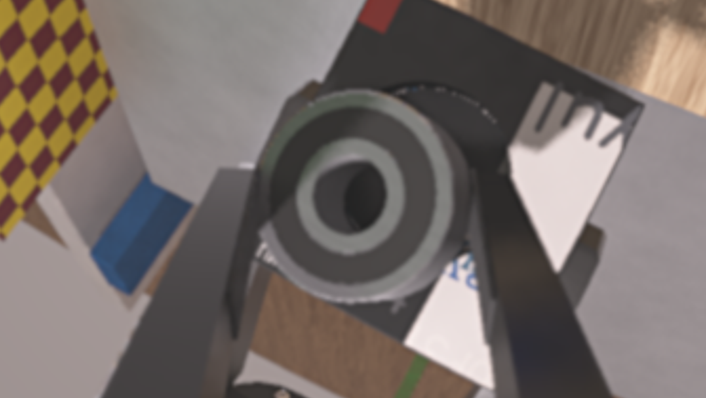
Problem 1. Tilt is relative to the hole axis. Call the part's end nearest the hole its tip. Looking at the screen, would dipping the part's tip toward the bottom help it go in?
No
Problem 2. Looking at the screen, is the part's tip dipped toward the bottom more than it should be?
Yes
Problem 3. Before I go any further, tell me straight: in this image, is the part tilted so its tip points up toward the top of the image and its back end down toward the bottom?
No
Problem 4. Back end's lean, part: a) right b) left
b
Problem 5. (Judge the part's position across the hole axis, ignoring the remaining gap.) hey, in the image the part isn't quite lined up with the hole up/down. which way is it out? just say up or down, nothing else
down
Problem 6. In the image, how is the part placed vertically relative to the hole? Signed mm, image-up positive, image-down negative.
-5.3 mm
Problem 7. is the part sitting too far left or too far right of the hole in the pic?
too far left
